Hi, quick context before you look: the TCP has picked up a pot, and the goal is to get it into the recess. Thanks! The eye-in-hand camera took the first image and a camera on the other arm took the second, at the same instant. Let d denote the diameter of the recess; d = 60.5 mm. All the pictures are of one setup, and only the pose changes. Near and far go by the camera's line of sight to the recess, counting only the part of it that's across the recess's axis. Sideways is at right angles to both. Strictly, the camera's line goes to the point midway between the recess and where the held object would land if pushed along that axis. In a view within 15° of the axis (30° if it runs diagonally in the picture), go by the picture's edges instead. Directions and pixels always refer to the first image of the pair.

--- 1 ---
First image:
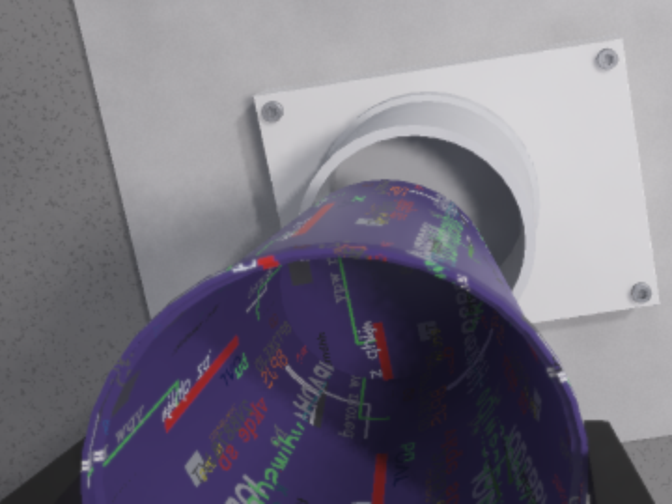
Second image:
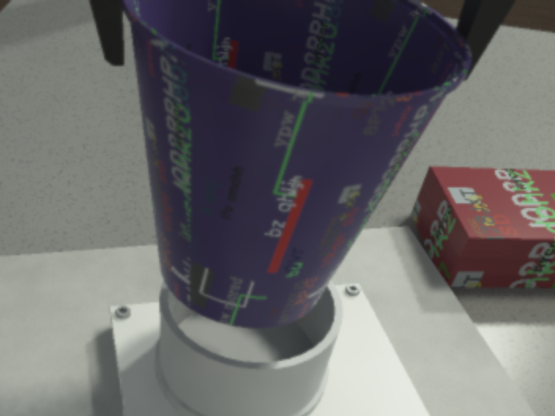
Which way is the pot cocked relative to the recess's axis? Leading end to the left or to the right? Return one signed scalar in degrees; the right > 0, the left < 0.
-4

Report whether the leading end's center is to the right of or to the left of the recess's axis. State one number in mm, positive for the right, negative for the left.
-4

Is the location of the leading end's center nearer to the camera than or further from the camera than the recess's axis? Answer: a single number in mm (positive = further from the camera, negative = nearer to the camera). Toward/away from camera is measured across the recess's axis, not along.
6
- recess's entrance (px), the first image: [416, 242]
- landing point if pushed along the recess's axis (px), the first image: [395, 255]

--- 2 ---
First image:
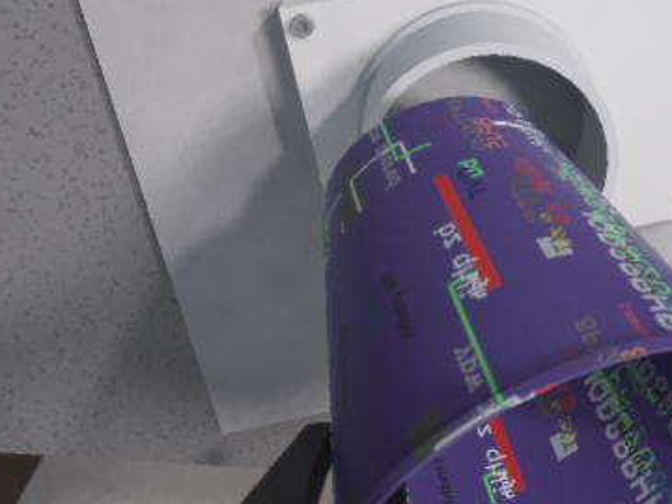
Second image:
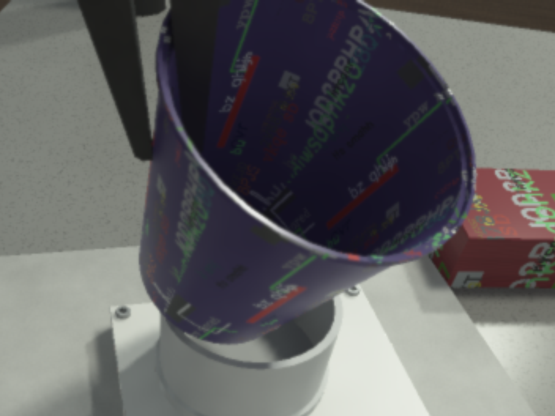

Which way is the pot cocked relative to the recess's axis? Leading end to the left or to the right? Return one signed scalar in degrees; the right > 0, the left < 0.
-13

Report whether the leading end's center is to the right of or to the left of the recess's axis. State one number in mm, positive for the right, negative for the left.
-13

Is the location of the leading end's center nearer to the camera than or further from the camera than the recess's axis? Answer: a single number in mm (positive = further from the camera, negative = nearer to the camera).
-3
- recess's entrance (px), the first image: [490, 168]
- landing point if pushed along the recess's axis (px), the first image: [437, 167]

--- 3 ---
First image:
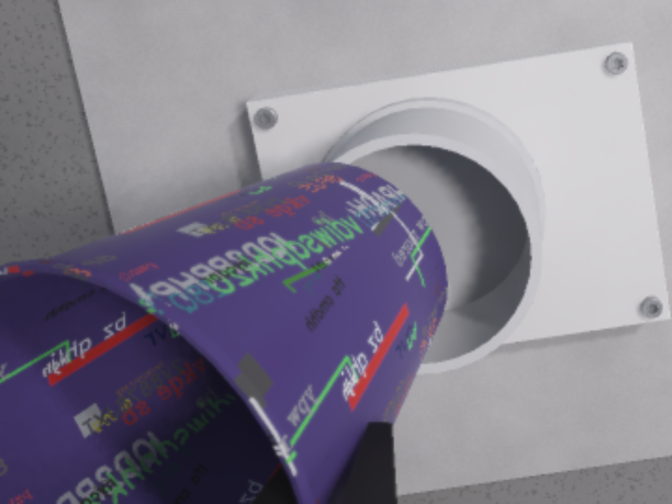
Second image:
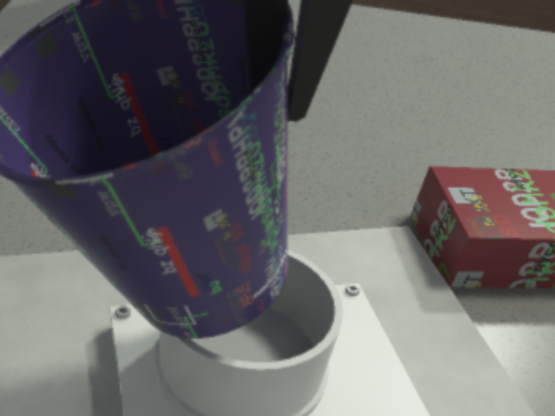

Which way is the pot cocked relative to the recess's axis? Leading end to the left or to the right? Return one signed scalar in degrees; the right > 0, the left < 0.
15

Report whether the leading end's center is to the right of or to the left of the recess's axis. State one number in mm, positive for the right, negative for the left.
-15
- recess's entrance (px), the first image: [416, 256]
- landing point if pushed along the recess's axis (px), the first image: [355, 249]
